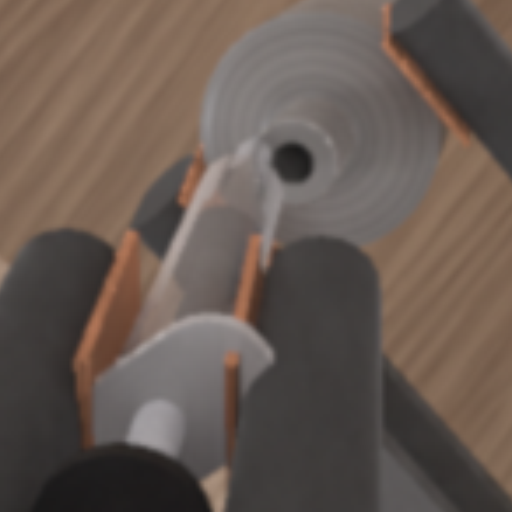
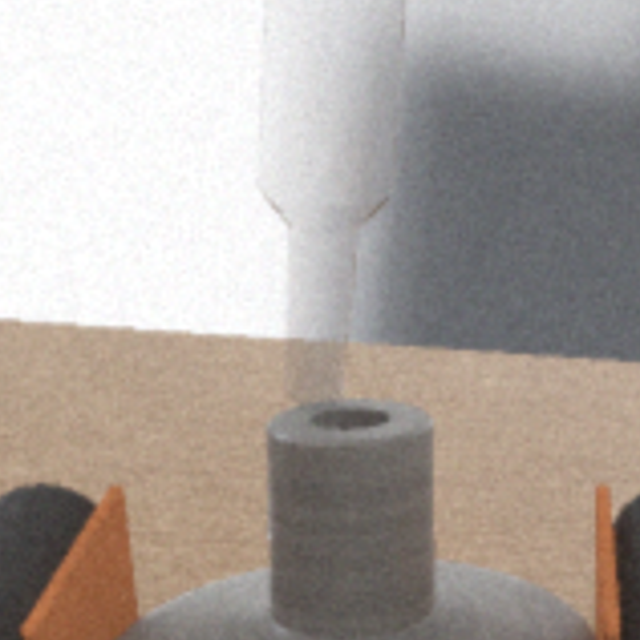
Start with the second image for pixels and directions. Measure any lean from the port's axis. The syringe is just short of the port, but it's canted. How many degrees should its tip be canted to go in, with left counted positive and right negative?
-4°
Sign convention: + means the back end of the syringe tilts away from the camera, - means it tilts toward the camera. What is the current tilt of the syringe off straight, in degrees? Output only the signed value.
-8
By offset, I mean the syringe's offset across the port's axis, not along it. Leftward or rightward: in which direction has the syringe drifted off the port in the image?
Leftward
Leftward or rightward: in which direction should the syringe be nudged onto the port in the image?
Rightward
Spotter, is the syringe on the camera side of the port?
No
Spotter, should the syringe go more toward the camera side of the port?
Yes
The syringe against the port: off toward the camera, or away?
away
